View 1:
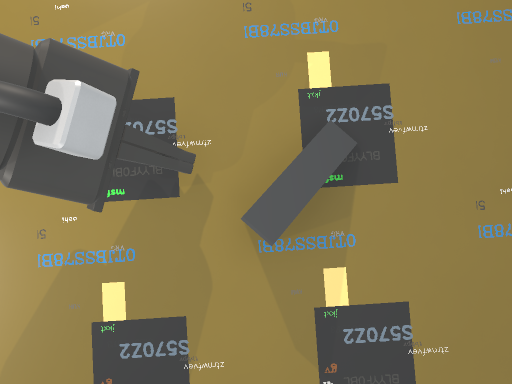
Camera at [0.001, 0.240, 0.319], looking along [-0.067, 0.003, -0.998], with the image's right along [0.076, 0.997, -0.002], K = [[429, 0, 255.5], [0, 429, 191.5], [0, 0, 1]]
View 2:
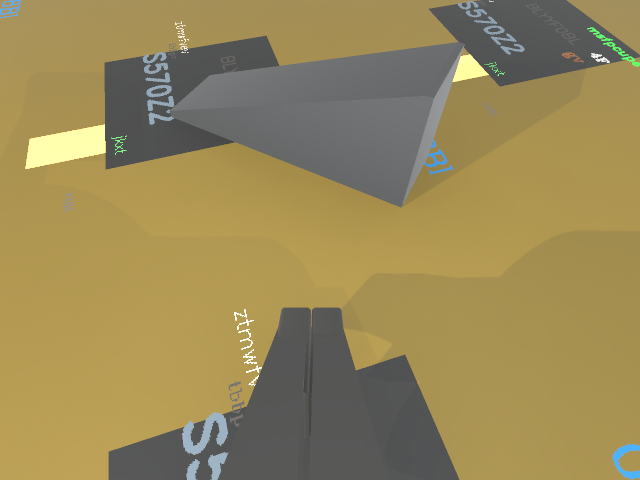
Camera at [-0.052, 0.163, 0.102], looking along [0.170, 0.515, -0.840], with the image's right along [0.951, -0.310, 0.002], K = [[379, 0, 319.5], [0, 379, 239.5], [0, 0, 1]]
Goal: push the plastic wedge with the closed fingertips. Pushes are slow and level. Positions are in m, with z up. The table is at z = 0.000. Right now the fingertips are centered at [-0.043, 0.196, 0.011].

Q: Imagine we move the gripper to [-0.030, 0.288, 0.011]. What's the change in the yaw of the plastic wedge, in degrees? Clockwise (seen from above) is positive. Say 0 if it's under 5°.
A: 29
